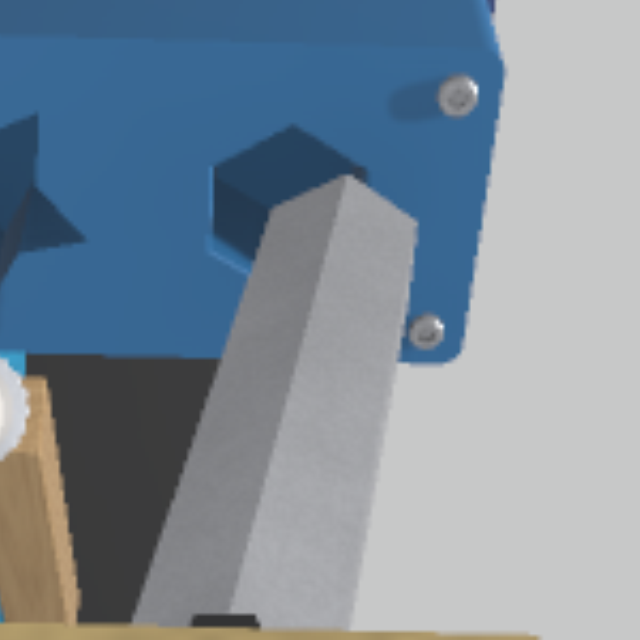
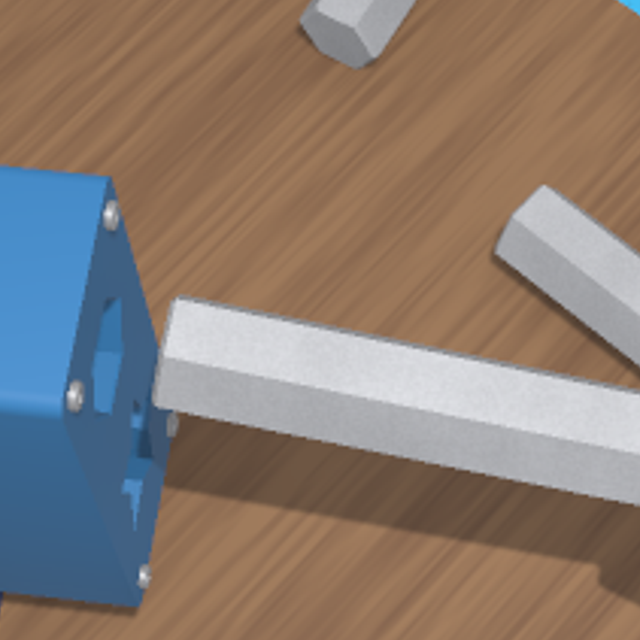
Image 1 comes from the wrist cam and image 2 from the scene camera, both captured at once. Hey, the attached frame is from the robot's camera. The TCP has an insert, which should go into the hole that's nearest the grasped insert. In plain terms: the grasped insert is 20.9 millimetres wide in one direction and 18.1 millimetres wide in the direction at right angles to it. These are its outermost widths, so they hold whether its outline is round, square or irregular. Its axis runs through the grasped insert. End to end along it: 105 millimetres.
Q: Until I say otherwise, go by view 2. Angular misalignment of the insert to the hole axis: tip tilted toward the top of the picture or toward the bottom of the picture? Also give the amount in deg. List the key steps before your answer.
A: Tip at (162, 348)
50 mm back along its center line: (456, 409)
If it were straight, that would be at (462, 380)
The difference has a component of 29.2 px toward the bottom of the picture
At about 6.02 px/mm, that's 29.2 / 6.02 = 4.9 mm
Its tail end leans asin(4.9 / 50) = 6° that way, so its tip points toward the top of the picture
Answer: 6 deg up
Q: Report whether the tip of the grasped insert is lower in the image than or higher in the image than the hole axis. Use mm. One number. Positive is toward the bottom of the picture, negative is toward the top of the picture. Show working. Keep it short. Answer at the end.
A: Tip at (162, 348), hole at (108, 358)
Gap along the axis ≈ 10.3 mm
Pushed straight in, it lands at (101, 342)
Its miss has a component of 15.6 px toward the top of the picture
Scale that way ≈ 5.96 px/mm
Offset = 15.6 / 5.96 = 2.6 mm
Answer: -2.6
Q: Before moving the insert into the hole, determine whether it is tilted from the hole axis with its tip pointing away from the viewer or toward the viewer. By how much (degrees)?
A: 7 deg toward
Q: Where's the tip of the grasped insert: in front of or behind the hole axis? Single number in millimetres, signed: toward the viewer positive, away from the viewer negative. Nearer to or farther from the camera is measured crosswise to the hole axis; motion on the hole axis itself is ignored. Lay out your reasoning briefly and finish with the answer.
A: View 2: tip at (162, 348), hole at (108, 358)
View 1: tip at (342, 251), hole at (287, 213)
Let g be the gap along the axis, d the offset away from view 2's camera, and s the offset downward in view 2
s ≈ -2.6 mm
In view 2 it looks 8.8 mm out along the axis: 0.98 g + 0.2 d = 8.8
In view 1 it looks 6.8 mm across the axis (right is positive): -0.94 d - 0.34 s = 6.8
Solving: g = 10.3 mm, d = -6.3 mm
Answer: 6.3
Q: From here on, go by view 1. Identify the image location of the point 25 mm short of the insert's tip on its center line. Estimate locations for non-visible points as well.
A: (317, 350)
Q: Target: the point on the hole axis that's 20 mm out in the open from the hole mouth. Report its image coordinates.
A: (289, 291)
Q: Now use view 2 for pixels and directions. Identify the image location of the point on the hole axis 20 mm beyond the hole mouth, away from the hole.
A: (224, 371)
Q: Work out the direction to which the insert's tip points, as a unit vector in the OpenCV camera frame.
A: [-0.98, -0.20, -0.07]
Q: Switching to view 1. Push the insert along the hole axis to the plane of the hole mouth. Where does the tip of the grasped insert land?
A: (339, 212)
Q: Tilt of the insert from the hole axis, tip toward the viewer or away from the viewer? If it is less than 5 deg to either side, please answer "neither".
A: neither
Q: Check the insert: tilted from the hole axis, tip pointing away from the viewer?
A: yes
